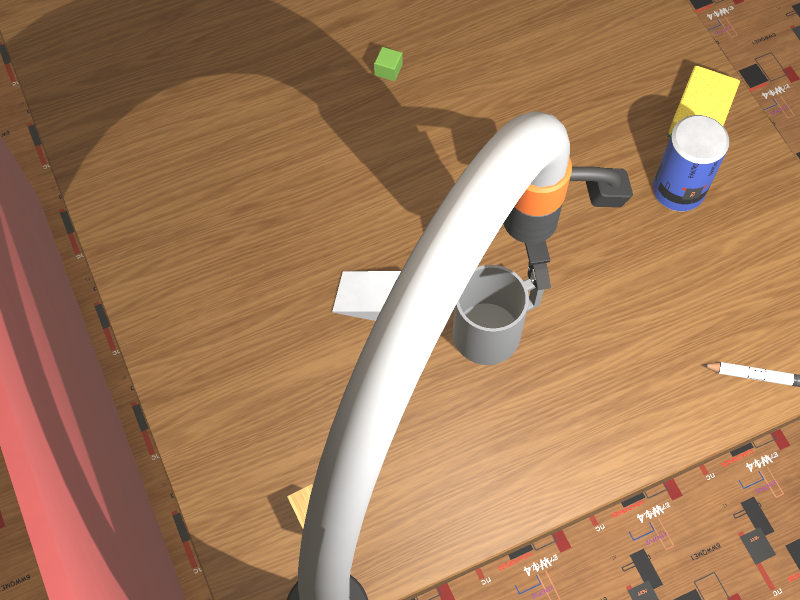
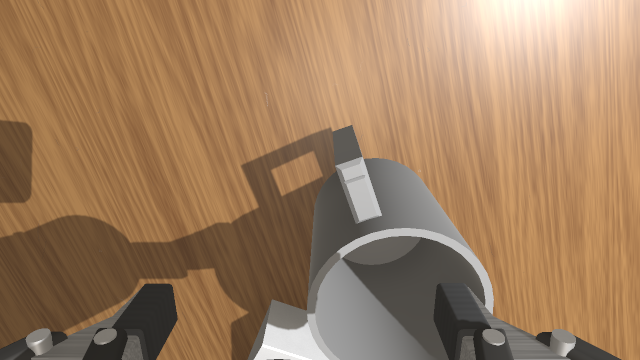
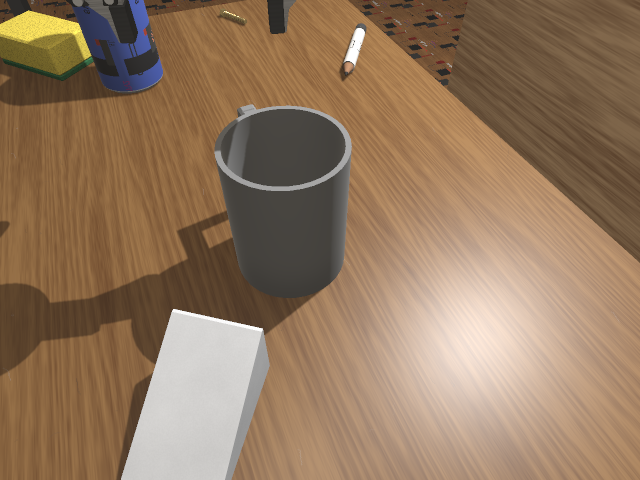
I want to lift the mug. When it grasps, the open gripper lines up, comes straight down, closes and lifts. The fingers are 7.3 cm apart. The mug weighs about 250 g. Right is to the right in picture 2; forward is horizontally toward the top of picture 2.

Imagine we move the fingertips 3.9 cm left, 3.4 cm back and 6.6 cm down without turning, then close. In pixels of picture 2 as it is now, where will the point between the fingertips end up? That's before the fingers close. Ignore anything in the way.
(229, 274)

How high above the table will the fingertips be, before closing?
8.5 cm

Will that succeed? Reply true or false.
false

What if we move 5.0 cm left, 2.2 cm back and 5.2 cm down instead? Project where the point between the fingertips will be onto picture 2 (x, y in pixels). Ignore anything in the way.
(195, 269)

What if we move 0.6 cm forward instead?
(304, 283)

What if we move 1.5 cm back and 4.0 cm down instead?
(310, 270)

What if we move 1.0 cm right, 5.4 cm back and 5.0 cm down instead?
(334, 334)
